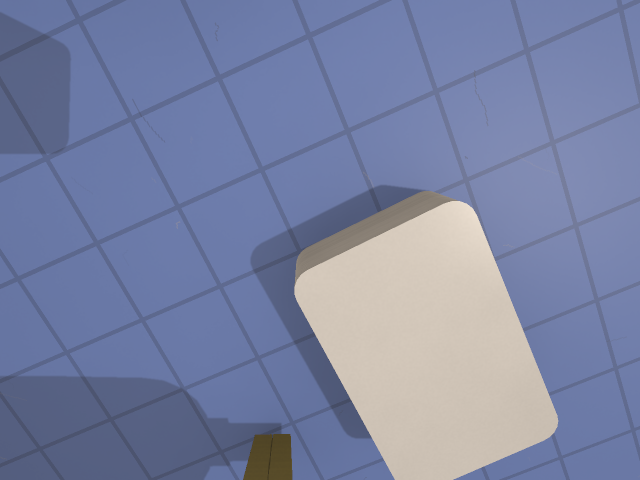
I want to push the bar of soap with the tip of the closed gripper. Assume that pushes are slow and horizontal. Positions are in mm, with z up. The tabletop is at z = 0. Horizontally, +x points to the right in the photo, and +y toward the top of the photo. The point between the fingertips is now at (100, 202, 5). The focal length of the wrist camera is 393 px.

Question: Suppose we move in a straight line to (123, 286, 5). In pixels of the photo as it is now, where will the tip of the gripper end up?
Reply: (346, 206)

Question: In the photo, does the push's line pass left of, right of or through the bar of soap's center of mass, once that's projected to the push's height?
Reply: Left of it

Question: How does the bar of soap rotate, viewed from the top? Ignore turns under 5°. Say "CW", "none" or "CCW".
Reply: CW

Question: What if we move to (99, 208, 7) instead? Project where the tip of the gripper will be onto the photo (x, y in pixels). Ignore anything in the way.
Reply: (271, 442)
